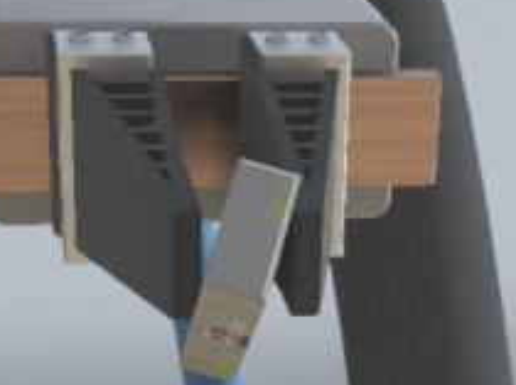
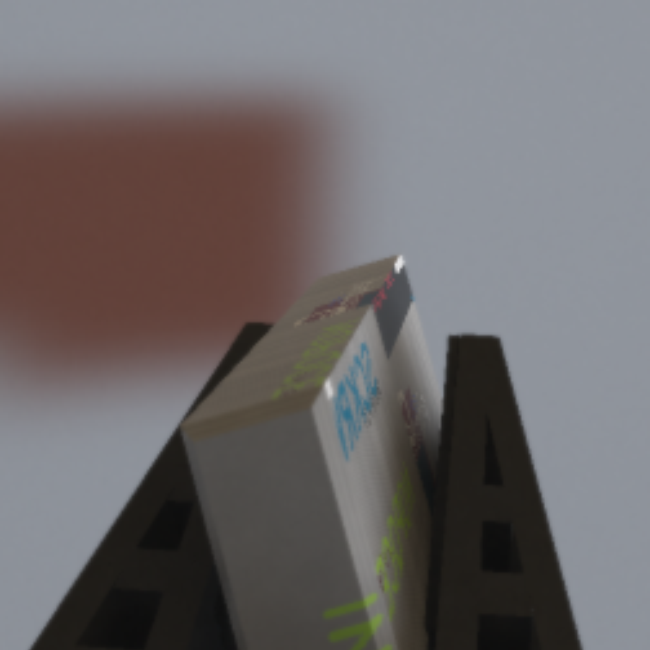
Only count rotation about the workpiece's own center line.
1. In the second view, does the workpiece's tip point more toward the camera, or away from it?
away
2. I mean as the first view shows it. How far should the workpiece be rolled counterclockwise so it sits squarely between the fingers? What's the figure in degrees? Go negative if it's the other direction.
19
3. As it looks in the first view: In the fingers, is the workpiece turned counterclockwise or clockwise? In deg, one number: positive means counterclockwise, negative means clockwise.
-19
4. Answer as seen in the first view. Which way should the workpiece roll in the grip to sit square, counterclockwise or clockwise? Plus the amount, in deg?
counterclockwise, 19°
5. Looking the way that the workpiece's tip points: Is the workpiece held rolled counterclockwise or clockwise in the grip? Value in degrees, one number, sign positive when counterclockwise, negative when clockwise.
19
